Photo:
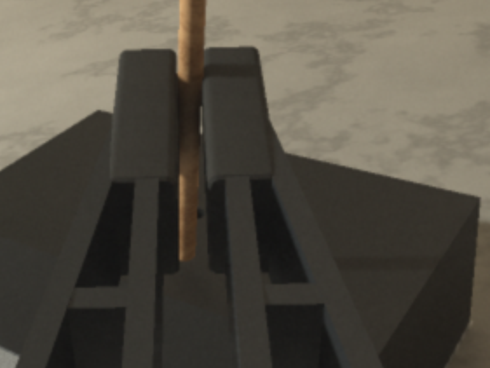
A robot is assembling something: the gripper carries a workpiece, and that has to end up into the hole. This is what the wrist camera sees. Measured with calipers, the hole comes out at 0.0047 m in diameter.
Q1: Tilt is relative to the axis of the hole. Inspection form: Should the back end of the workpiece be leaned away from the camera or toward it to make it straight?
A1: The back end should be leaned 14° away from the camera.
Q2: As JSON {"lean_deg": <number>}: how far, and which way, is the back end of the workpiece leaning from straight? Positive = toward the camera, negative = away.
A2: {"lean_deg": 14}
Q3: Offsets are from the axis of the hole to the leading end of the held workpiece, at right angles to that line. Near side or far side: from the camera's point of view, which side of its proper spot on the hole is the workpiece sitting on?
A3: Near side
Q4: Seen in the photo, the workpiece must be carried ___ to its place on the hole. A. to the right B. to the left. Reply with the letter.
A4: A
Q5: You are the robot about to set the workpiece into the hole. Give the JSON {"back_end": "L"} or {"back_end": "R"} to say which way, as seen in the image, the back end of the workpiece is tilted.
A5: {"back_end": "R"}
